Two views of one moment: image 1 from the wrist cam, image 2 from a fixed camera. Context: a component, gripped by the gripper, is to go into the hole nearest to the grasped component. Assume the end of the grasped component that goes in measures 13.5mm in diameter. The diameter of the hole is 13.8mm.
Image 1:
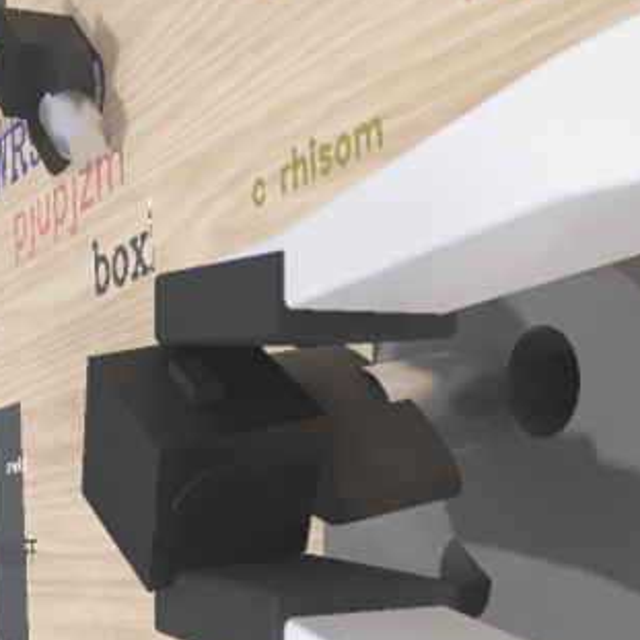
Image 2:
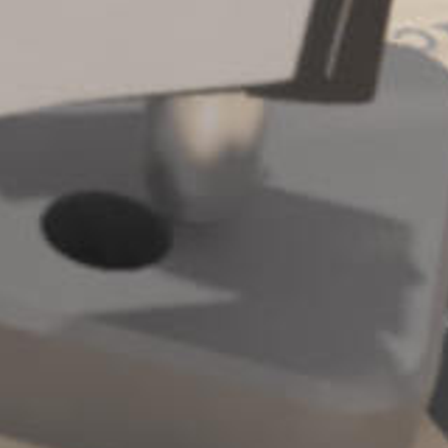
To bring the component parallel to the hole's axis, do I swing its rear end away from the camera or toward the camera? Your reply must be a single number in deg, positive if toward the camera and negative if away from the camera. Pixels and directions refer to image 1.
1
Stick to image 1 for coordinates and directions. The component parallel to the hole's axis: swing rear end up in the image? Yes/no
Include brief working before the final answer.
Tip at (483, 394)
50 mm back along its center line: (145, 467)
If it were straight, that would be at (143, 394)
The difference has a component of 73.6 px down in the image
At about 8.4 px/mm, that's 73.6 / 8.4 = 8.8 mm
Its rear end leans asin(8.8 / 50) = 10° that way, so its tip points up in the image
So: Yes
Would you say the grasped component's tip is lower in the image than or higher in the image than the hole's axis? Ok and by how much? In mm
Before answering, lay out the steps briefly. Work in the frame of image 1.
Tip at (483, 394), hole at (541, 381)
Gap along the axis ≈ 1.3 mm
Pushed straight in, it lands at (491, 394)
Its miss has a component of 13.0 px down in the image
Scale that way ≈ 7.56 px/mm
Offset = 13.0 / 7.56 = 1.7 mm
So: Lower, 1.7 mm
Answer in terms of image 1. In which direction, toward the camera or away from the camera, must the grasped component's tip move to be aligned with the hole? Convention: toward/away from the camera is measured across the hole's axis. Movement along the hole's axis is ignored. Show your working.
Image 1: tip at (483, 394), hole at (541, 381)
Image 2: tip at (192, 204), hole at (106, 230)
Let g be the gap along the axis, d the offset away from image 1's camera, and s the offset downward in image 1
s ≈ 1.7 mm
In image 1 it looks 7.7 mm out along the axis: 0.77 g + 0.64 d = 7.7
In image 2 it looks 8.7 mm across the axis (right is positive): 0.91 d - 0.43 s = 8.7
Solving: g = 1.4 mm, d = 10.4 mm
So: Toward
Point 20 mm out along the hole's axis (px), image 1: (413, 380)
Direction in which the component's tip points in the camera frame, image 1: [0.88, -0.18, 0.44]
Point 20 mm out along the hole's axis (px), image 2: (136, 75)
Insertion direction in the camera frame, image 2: [-0.08, 0.80, 0.59]
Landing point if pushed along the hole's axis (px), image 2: (190, 214)
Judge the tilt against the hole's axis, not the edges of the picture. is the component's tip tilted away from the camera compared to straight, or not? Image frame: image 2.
no
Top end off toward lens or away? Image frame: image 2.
away
